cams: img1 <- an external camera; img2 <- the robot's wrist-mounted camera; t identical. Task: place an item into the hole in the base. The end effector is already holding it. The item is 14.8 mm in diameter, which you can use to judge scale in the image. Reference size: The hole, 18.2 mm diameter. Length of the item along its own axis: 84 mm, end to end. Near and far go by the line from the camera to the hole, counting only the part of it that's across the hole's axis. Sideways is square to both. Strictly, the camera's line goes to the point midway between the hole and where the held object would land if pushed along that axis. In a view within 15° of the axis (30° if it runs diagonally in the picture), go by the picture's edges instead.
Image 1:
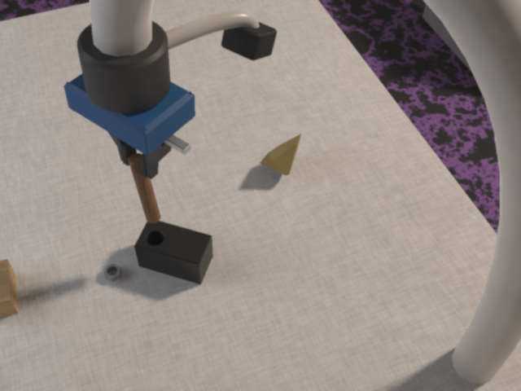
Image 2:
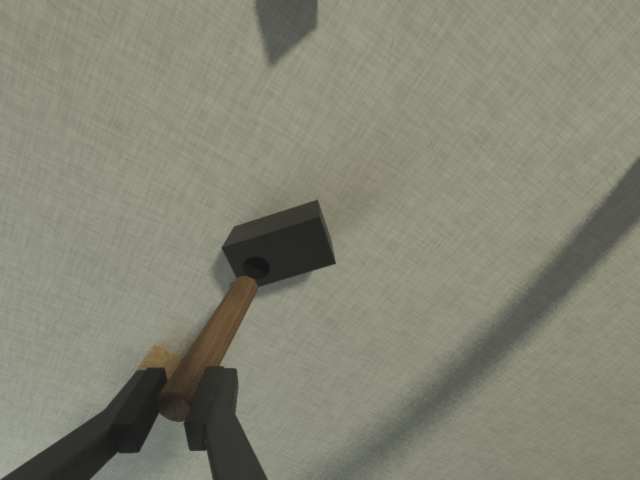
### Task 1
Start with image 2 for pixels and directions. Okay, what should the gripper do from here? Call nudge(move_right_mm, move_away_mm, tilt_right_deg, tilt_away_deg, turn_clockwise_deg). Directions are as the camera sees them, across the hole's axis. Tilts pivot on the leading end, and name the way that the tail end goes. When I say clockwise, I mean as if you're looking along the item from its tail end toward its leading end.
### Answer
nudge(2.8, 3.4, 7, -1, 0)
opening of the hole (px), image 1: (155, 237)
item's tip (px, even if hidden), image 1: (153, 218)
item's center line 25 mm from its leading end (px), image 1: (148, 201)
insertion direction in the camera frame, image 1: [-0.03, 0.60, 0.80]
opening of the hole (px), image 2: (256, 268)
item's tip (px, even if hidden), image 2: (246, 285)
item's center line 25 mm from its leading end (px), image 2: (232, 310)
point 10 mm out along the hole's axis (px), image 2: (254, 276)
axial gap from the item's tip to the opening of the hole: 29.0 mm
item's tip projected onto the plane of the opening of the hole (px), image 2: (253, 263)
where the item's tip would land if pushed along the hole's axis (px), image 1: (156, 234)
